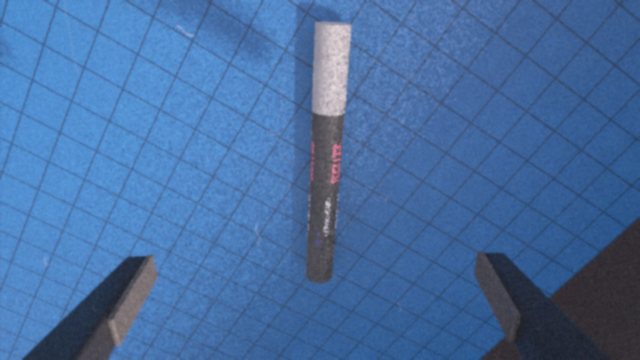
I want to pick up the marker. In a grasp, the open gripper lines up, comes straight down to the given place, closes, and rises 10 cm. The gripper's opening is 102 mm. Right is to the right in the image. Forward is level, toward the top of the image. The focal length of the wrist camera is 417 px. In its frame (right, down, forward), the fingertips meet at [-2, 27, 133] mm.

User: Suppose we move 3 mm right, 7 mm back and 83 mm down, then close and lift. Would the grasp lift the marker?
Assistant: No.

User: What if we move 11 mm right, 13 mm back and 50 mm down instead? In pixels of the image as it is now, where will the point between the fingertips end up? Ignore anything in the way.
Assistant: [341, 217]

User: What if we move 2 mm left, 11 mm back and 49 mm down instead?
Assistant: [313, 214]

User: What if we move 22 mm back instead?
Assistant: [315, 315]

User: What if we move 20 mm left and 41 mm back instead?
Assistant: [261, 355]
